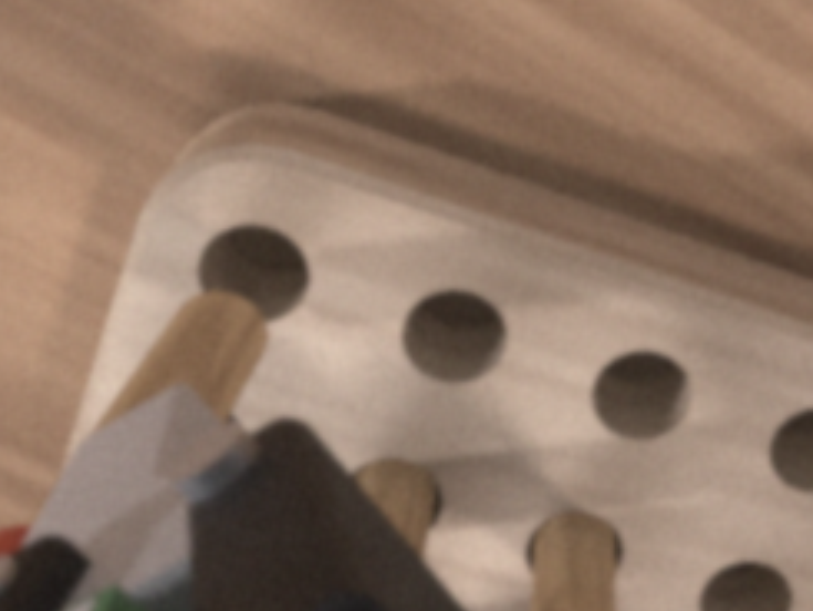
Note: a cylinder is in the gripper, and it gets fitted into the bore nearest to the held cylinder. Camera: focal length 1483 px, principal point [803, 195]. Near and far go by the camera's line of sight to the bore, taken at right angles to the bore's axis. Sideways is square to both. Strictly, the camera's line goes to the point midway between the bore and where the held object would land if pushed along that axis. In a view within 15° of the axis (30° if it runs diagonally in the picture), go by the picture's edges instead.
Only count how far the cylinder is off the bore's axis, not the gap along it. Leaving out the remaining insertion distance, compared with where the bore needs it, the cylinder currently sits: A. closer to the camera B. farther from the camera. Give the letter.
B

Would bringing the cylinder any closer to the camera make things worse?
No

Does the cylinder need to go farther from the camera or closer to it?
Closer to the camera, by 3 mm.

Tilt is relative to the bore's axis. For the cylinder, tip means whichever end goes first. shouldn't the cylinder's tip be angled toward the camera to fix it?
no

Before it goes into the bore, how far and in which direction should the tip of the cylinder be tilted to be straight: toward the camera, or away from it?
5° away from the camera
